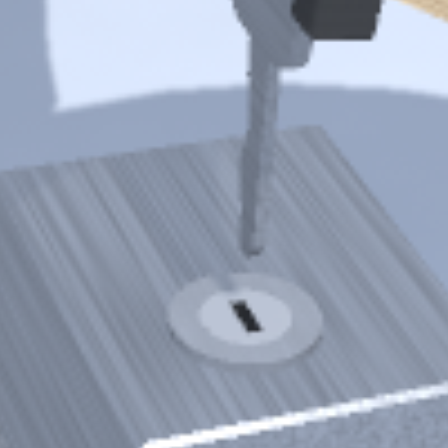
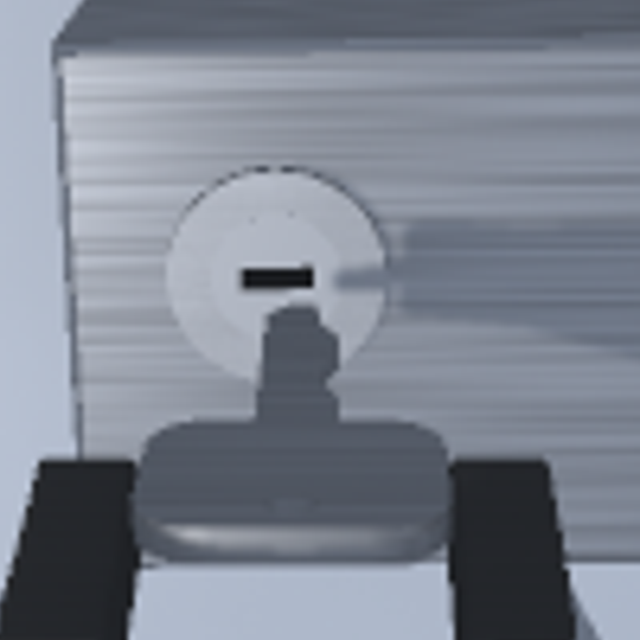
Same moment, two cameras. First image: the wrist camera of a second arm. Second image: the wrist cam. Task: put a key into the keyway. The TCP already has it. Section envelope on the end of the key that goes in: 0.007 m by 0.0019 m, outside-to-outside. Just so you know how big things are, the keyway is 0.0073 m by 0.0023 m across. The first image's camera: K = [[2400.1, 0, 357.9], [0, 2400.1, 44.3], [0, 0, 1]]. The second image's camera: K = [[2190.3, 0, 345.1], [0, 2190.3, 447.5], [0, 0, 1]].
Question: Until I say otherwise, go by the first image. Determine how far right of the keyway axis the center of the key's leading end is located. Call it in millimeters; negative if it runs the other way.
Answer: -0.3
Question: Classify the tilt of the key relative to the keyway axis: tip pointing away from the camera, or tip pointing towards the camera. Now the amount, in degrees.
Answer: 0 deg
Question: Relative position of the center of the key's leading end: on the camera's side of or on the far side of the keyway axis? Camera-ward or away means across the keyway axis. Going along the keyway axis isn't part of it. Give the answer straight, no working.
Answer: Far side
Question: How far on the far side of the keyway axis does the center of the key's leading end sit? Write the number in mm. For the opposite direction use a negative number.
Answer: +3.0
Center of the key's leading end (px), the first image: [248, 252]
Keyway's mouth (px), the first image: [245, 316]
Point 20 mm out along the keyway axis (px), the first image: [255, 196]
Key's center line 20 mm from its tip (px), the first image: [259, 129]
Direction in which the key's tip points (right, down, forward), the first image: [-0.09, 0.87, 0.48]
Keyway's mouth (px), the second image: [276, 278]
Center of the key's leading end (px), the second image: [304, 313]
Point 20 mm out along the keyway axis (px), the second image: [270, 340]
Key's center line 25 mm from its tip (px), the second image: [299, 400]
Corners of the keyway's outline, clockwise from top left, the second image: [238, 267], [313, 266], [314, 289], [239, 290]
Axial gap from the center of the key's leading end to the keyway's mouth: 8.8 mm
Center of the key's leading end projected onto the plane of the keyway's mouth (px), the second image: [305, 287]
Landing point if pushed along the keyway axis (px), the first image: [244, 303]
